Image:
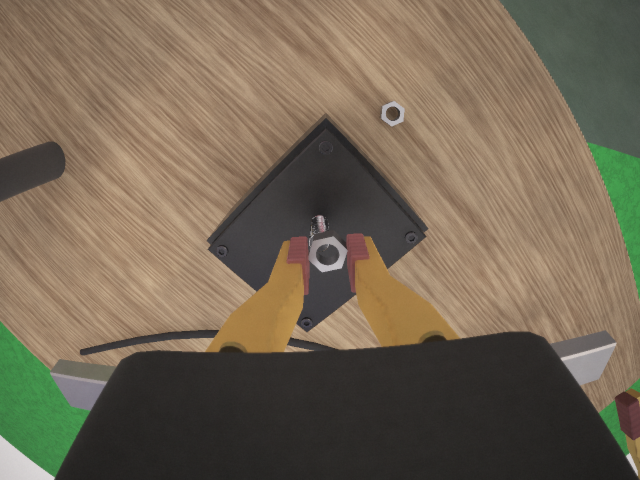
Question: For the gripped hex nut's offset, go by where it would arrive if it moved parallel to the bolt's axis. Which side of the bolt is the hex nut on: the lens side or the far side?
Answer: the far side
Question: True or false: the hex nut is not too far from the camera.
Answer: False
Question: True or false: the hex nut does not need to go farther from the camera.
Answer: True
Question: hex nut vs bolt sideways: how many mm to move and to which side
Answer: 3.4 mm, left
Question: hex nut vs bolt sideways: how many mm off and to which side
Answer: 3.4 mm, right
